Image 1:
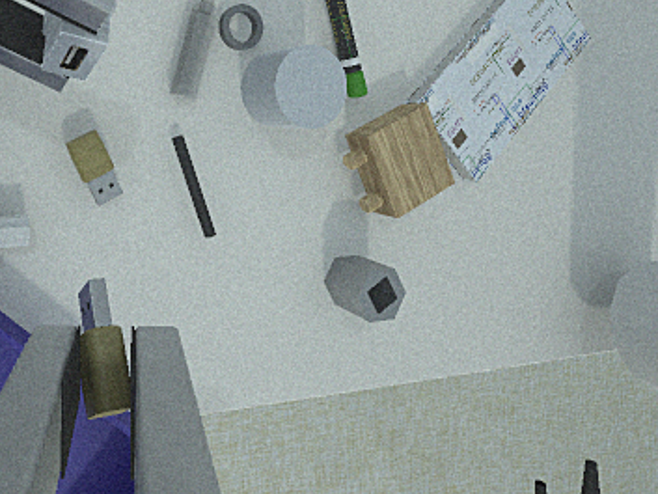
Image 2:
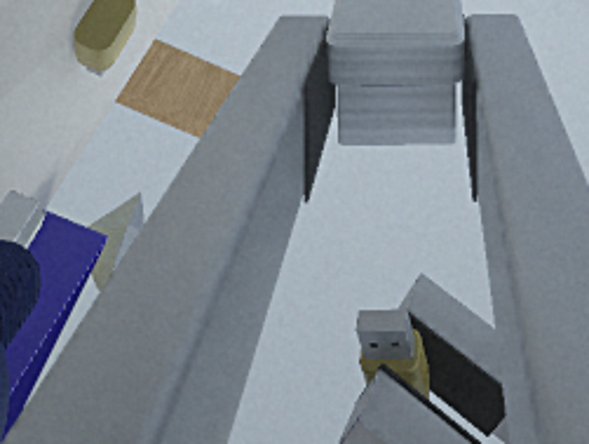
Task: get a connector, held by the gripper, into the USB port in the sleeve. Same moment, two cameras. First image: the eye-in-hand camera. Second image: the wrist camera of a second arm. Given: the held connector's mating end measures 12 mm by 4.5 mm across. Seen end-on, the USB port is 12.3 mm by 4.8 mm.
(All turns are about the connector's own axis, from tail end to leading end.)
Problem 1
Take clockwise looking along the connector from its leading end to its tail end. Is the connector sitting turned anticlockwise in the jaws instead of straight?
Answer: Yes
